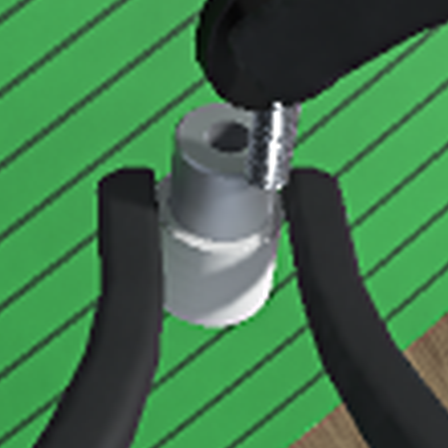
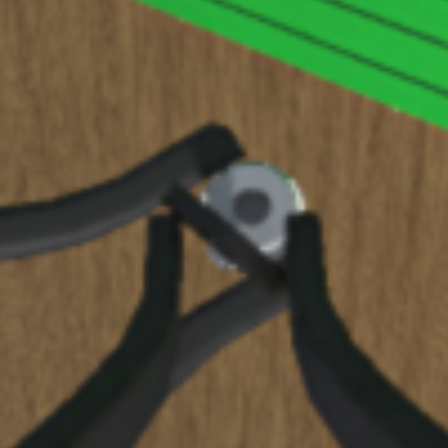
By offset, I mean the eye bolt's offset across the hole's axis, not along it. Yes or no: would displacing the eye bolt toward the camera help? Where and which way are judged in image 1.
No
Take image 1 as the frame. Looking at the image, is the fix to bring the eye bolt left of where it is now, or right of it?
The fix is to bring it left.
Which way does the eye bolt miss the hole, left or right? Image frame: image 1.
right
